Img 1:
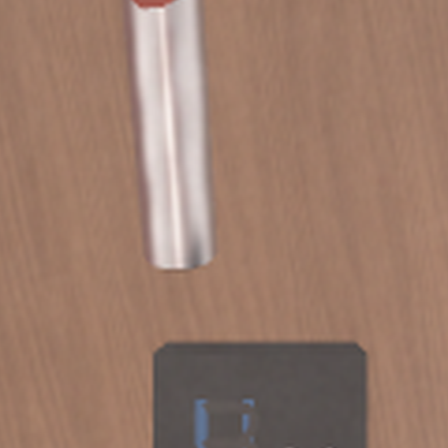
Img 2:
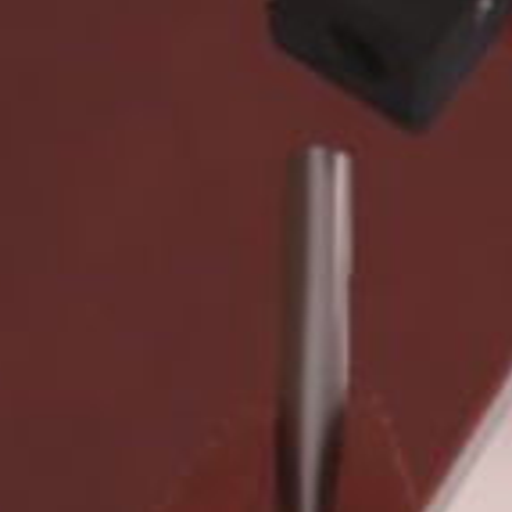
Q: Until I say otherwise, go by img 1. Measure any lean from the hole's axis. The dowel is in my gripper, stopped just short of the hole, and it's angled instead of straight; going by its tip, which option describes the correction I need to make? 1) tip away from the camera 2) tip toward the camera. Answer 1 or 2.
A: 2
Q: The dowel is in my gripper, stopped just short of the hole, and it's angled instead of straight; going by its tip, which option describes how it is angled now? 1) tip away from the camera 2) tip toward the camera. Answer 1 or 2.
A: 1
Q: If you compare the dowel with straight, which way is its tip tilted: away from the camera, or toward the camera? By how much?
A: Away from the camera, 34 degrees
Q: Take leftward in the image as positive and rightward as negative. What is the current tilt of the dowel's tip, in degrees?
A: -2°
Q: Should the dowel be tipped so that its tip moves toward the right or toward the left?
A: Its tip should move toward the left.
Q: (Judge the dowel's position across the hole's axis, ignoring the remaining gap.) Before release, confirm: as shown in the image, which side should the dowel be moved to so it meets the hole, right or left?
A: Right
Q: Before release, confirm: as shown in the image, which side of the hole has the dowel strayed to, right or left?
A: Left
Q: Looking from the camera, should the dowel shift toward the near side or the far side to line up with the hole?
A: Far side
